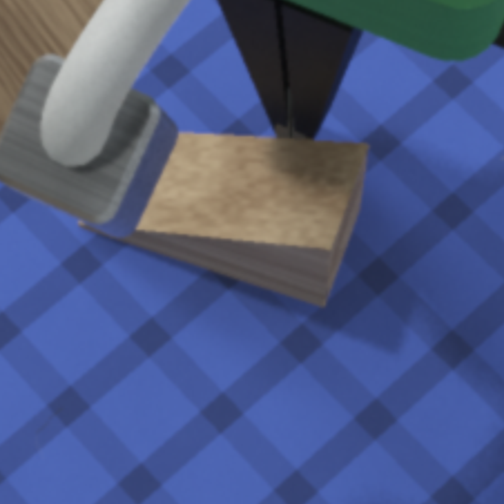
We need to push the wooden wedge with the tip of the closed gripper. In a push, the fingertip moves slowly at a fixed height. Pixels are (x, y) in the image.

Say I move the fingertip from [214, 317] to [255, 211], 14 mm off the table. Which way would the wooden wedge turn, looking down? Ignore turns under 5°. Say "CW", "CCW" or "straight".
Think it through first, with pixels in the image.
In the image, it goes mostly up.
The center of mass is at [255, 209].
The push's line passes through the center of mass.
Pushing up, through the center of mass, slides it with almost no turn.
Answer: straight
